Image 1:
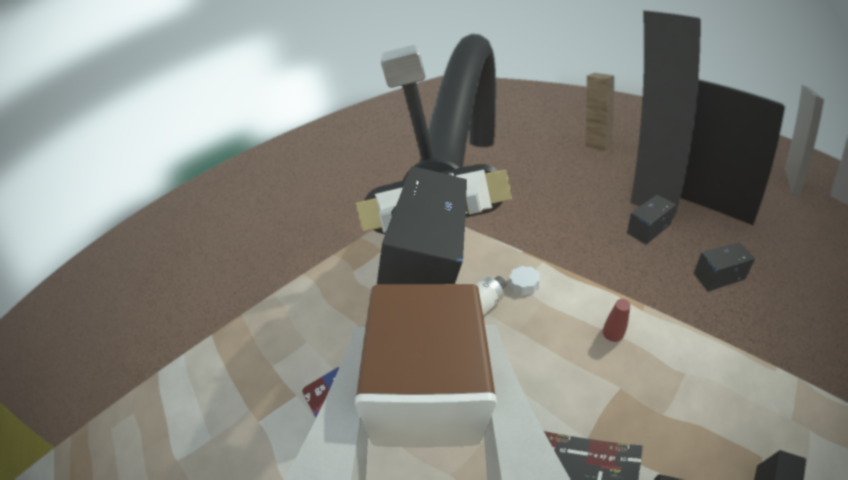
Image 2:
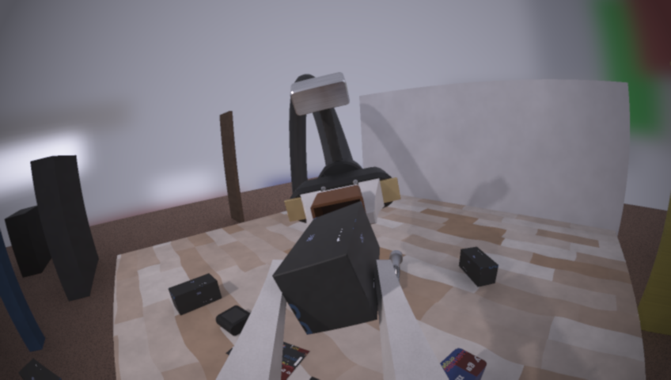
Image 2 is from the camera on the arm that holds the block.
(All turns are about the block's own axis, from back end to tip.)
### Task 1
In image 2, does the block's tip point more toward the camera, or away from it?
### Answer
Away
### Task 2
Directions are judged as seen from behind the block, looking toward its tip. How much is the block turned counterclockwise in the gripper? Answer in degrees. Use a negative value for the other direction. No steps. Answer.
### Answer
24
